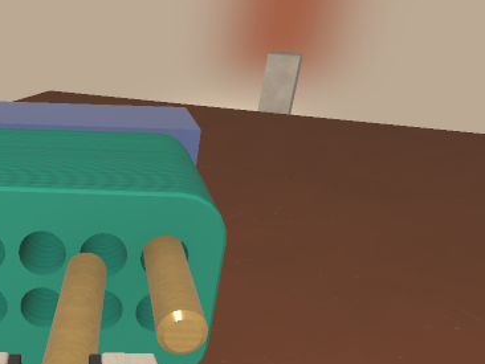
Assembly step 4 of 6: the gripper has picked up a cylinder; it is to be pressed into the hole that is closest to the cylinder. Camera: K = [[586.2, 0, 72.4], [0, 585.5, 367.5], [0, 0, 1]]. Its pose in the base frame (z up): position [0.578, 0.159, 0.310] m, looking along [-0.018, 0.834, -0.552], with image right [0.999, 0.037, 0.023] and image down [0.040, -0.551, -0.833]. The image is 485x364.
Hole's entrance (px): (103, 255)
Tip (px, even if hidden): (87, 269)
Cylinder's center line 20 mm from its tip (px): (79, 309)
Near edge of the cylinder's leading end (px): (87, 255)
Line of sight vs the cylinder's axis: 24.1 deg
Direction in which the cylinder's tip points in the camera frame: [0.10, -0.55, 0.83]
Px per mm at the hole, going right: 4.4
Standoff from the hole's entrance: 1.6 mm
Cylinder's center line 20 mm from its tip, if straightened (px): (85, 309)
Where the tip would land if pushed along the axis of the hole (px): (87, 266)
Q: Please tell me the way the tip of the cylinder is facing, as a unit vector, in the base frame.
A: [0.06, 1.00, 0.00]
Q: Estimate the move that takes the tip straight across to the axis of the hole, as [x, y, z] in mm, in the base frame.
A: [3.6, 0.0, 2.8]
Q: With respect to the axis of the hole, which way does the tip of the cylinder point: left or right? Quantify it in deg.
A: 3.4 deg right
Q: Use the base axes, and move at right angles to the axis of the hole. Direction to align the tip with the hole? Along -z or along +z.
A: +z
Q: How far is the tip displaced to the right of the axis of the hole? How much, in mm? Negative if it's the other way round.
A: -3.7
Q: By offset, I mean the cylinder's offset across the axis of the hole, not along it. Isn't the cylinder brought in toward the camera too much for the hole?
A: No
